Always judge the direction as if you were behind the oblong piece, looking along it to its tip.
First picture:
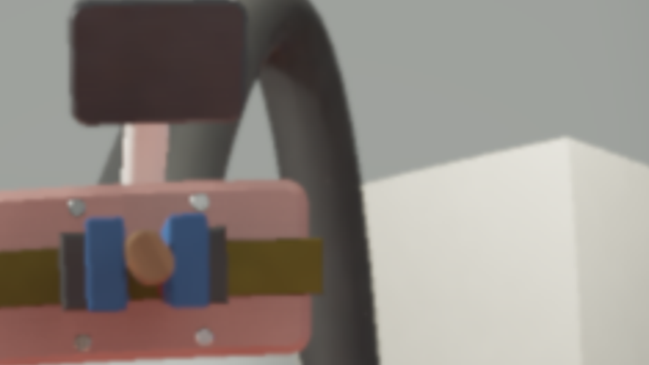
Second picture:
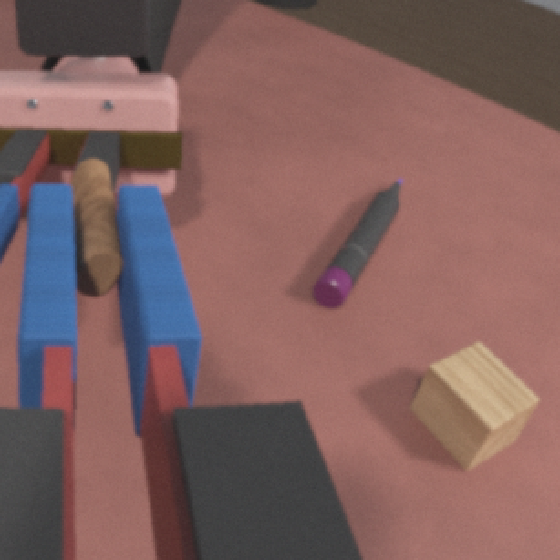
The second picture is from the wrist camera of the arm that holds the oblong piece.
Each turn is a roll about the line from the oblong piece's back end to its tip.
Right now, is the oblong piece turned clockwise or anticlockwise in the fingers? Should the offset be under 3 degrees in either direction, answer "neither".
clockwise
